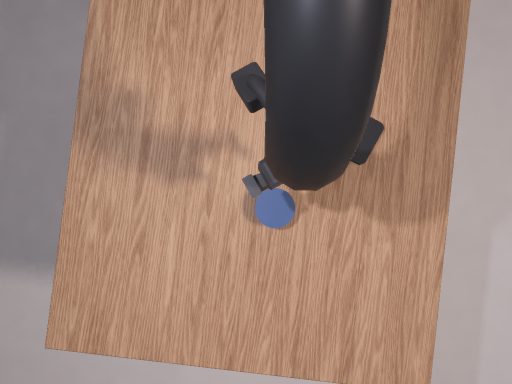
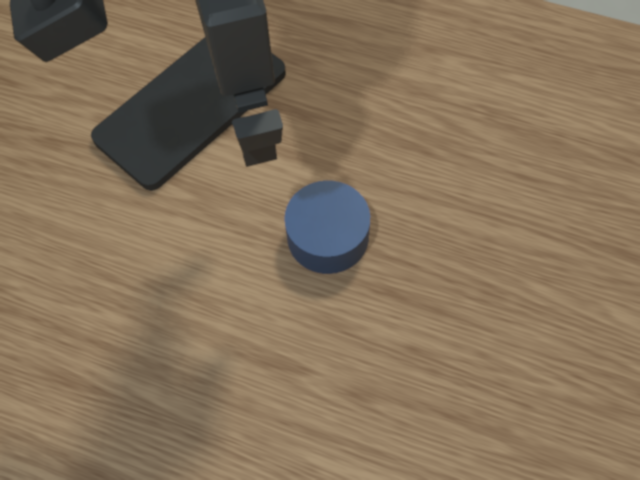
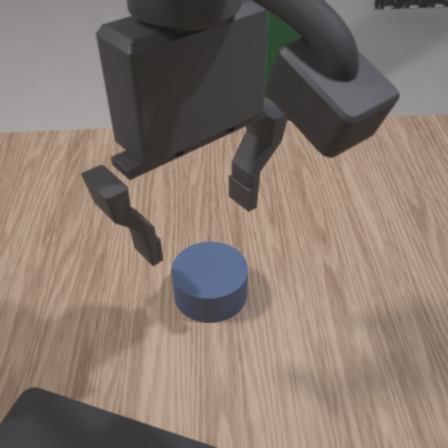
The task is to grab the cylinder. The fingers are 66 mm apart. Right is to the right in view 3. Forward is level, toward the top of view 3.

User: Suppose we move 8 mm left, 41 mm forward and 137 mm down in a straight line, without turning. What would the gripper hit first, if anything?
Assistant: The cylinder
